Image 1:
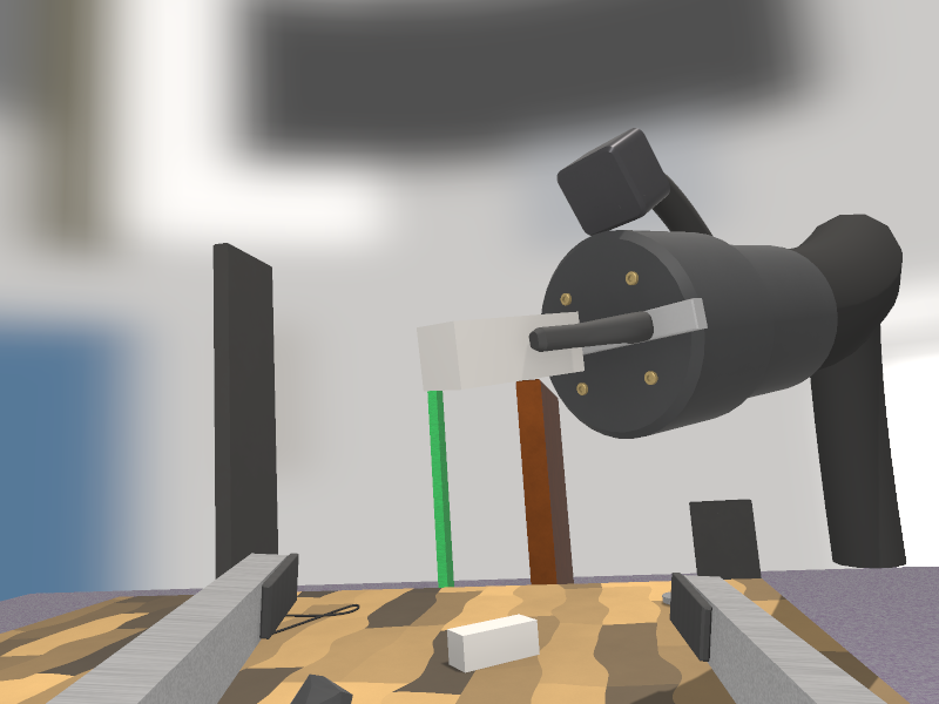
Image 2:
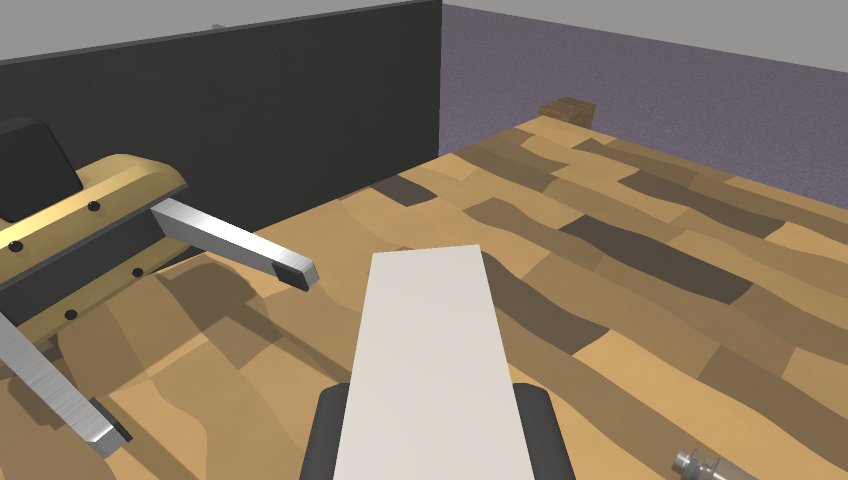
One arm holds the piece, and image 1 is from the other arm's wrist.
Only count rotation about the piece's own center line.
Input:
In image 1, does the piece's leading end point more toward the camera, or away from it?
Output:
toward

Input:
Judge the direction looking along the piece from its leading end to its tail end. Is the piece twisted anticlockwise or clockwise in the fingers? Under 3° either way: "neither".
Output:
clockwise
